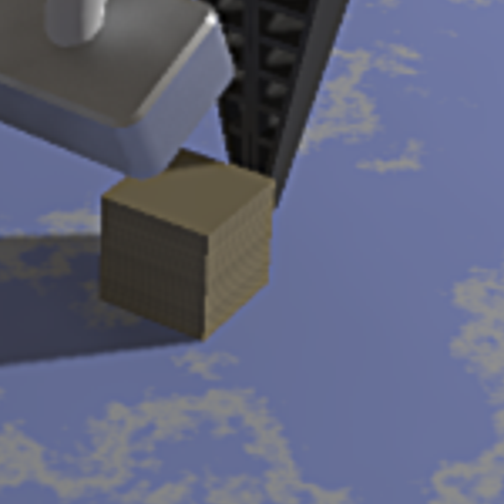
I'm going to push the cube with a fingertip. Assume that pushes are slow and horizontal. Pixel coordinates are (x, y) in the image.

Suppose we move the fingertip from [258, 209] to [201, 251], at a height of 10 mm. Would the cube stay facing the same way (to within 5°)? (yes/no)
yes
